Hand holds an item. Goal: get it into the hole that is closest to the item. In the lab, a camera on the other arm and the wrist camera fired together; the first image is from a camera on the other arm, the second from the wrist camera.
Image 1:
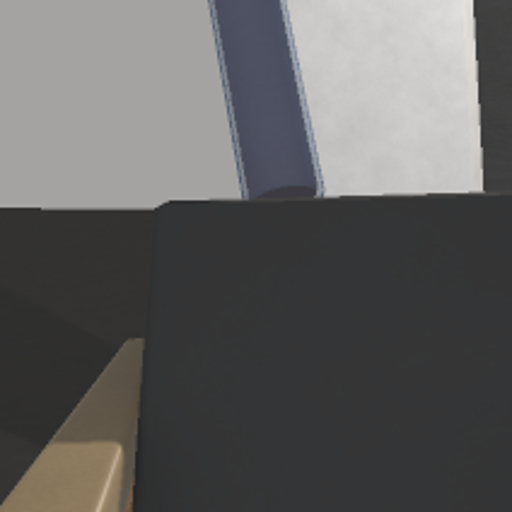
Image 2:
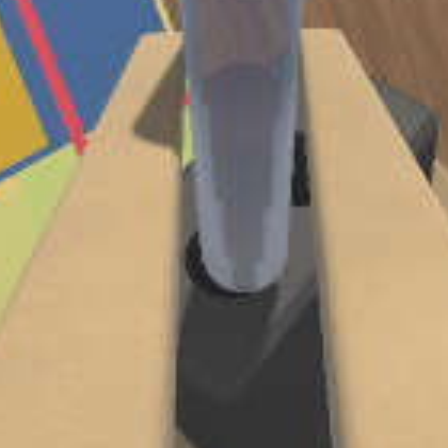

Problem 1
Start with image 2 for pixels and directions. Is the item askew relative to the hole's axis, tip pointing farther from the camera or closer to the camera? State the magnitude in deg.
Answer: 12.0° farther

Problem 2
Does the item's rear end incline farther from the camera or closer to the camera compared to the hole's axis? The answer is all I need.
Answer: closer

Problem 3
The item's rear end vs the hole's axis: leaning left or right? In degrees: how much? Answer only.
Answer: 0.2° right

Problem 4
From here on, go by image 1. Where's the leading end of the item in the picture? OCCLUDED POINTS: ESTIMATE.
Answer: (285, 204)

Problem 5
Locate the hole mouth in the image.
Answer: (284, 240)

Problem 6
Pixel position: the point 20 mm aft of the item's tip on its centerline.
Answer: (262, 81)

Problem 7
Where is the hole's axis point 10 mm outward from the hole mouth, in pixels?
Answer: (285, 179)

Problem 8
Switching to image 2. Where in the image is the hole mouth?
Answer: (228, 258)

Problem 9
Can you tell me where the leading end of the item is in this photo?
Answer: (244, 252)

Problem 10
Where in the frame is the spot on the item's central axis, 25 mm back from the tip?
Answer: (243, 194)

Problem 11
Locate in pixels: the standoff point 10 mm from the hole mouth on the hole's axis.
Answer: (227, 222)

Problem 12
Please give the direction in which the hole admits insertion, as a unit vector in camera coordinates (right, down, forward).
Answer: [0.04, 0.65, 0.76]

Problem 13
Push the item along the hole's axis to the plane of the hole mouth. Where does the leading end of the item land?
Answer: (244, 267)

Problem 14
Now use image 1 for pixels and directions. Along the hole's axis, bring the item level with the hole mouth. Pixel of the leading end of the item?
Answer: (285, 230)
